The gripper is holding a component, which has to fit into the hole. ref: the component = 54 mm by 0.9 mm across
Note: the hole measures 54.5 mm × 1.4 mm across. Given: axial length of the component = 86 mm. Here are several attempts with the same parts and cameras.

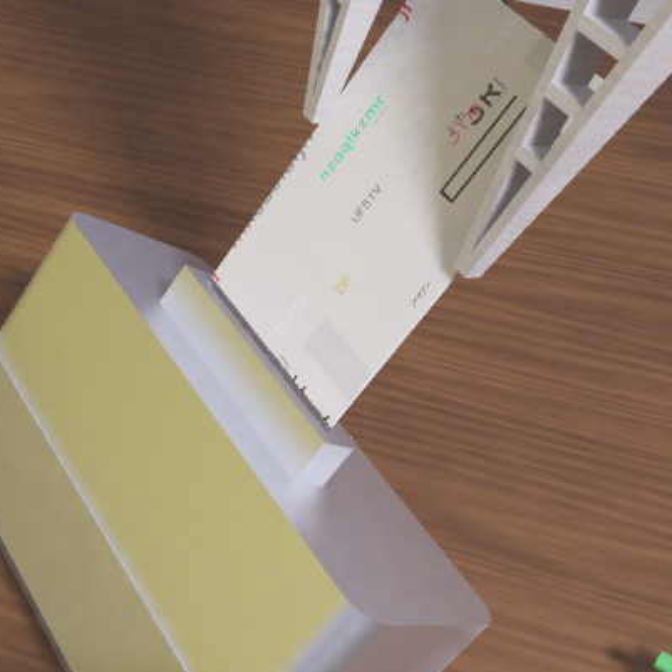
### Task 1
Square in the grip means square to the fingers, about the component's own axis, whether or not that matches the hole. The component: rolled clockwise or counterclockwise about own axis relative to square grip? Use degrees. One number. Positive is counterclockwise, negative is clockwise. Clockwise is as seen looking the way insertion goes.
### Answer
0
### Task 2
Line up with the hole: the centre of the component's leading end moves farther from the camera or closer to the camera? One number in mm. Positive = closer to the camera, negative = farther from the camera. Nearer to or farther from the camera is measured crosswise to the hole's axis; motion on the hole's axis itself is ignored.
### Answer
0.0
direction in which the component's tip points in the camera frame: [-0.58, 0.71, 0.41]

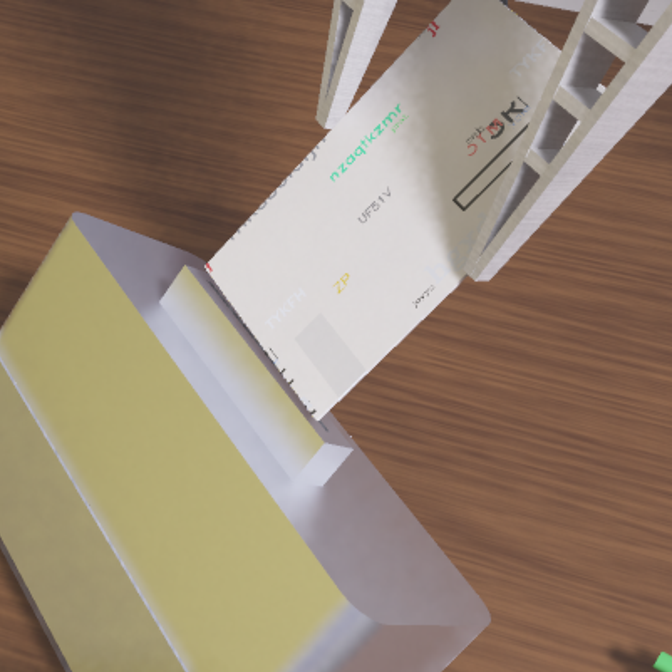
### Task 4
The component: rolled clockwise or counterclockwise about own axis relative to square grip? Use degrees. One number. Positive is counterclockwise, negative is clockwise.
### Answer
0
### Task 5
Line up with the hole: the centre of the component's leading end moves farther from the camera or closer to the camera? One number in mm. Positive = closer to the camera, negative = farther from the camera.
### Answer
-3.8
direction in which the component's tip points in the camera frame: [-0.69, 0.66, 0.30]

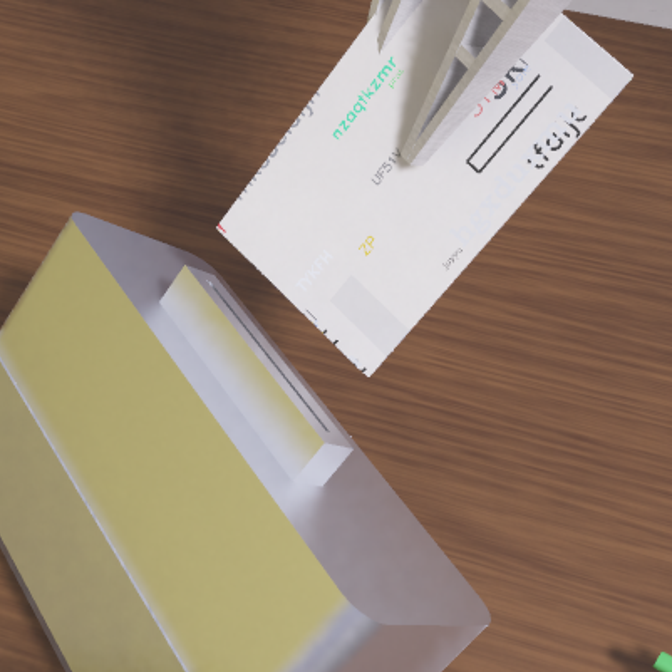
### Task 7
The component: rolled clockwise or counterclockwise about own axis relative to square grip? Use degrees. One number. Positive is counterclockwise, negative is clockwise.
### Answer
22
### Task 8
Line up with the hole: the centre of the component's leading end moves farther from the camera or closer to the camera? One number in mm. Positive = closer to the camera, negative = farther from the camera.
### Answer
21.0
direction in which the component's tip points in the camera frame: [-0.60, 0.68, 0.42]

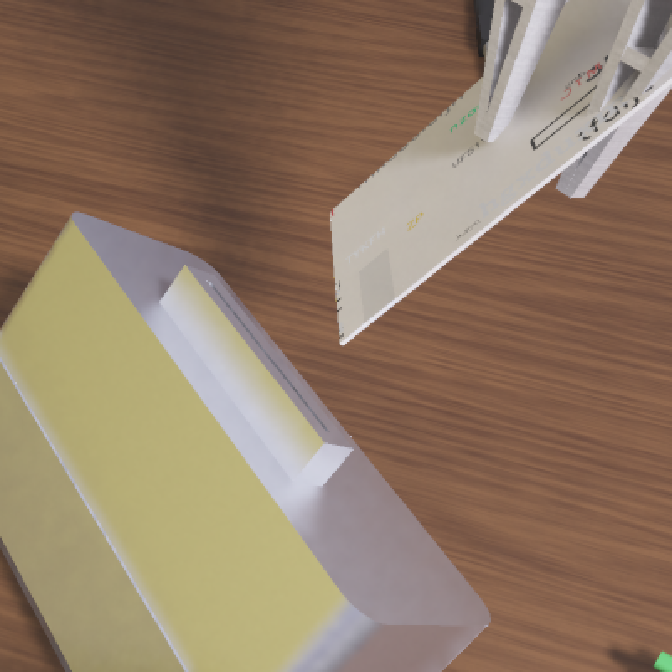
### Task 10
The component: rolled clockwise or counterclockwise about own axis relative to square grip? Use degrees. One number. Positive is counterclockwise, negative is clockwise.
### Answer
-29
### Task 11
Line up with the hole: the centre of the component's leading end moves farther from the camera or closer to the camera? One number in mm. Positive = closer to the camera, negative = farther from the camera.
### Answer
2.5
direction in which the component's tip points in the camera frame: [-0.70, 0.51, 0.50]

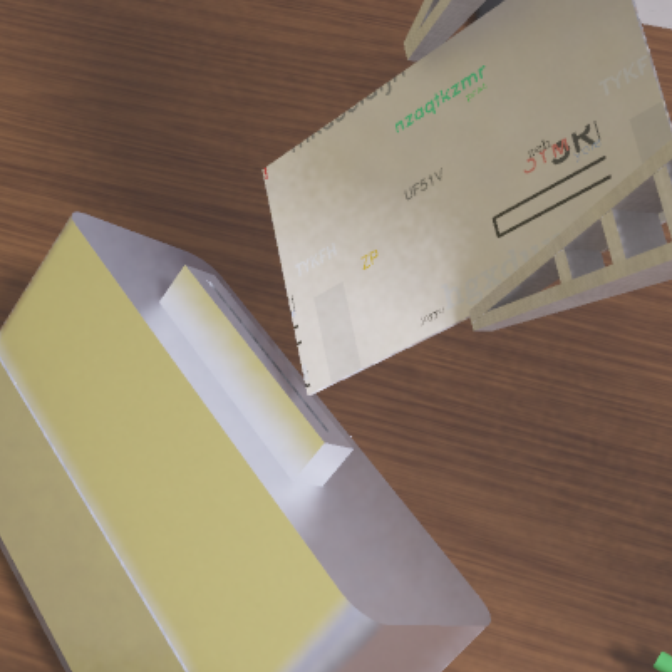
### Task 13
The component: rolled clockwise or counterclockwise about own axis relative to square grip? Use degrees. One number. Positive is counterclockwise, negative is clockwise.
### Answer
0
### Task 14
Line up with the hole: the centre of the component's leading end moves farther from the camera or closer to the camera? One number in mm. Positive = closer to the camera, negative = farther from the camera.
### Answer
-6.4
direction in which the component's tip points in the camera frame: [-0.70, 0.29, 0.65]

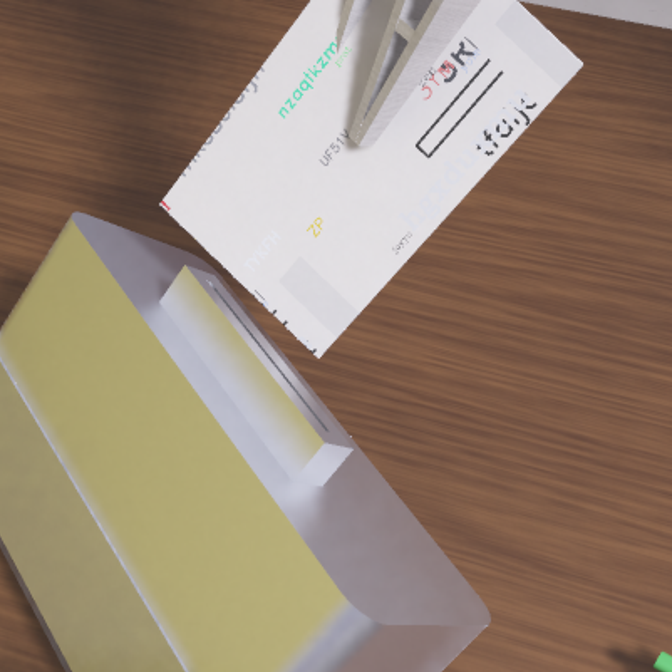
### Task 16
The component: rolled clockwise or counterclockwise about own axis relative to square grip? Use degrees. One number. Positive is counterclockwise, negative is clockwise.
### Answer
30
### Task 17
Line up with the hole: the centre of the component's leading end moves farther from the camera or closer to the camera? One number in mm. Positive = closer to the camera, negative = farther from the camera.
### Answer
18.7
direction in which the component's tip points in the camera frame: [-0.61, 0.65, 0.45]

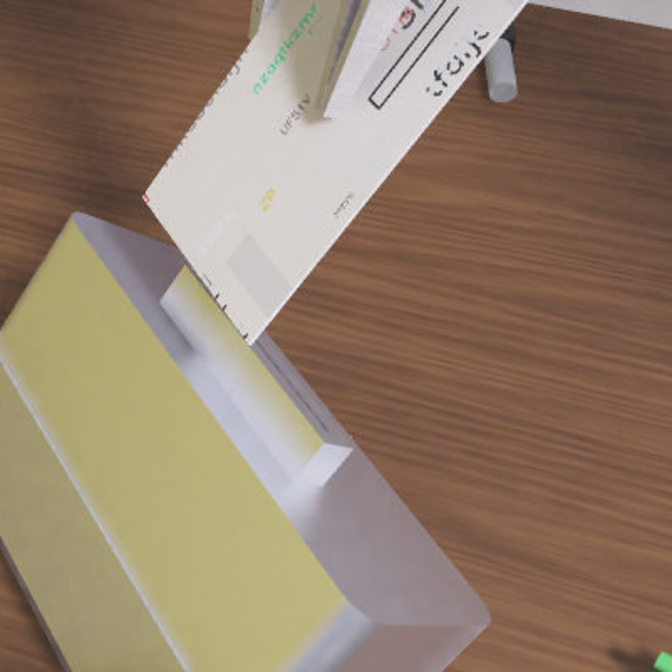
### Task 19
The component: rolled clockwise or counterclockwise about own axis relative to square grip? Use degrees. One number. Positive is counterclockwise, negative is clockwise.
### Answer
8
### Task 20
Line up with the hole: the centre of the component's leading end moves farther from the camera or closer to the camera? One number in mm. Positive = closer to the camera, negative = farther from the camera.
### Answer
-5.2
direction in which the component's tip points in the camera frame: [-0.60, 0.69, 0.40]

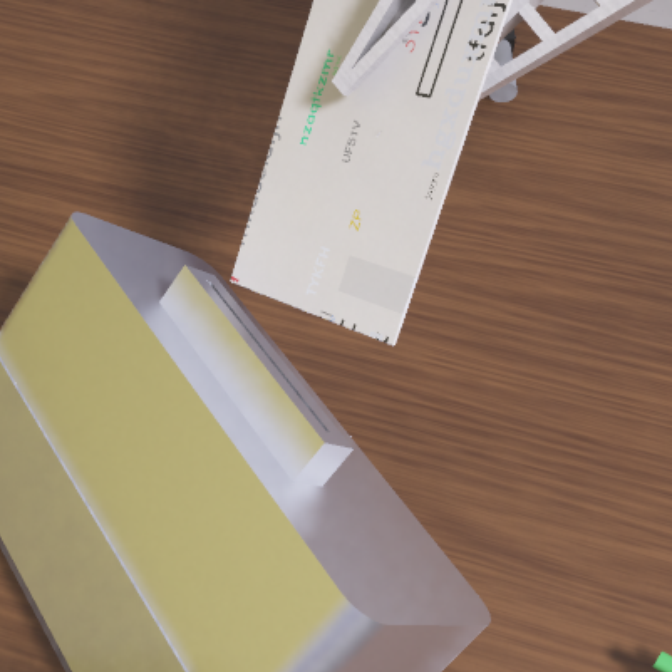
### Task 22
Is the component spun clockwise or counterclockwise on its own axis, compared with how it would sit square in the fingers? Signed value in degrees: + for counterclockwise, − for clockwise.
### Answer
-30
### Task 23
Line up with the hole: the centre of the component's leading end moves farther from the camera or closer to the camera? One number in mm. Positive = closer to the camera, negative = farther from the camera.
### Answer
7.5
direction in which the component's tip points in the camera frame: [-0.29, 0.92, 0.25]
